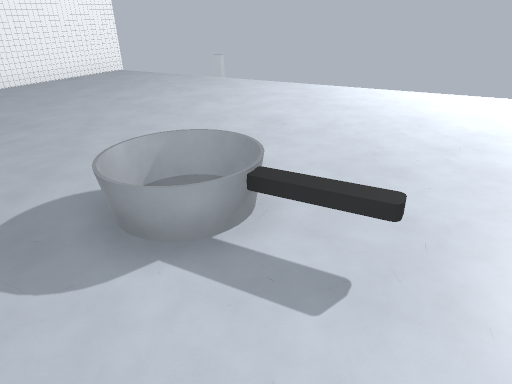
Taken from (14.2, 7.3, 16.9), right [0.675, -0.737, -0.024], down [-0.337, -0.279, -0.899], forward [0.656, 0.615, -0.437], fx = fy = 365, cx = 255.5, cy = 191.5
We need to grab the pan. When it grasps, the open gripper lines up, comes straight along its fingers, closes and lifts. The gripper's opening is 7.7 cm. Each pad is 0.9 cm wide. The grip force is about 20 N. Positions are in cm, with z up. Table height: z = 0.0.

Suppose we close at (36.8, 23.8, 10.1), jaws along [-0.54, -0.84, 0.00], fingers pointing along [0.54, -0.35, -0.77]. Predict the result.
The fingers miss it, and close on air.
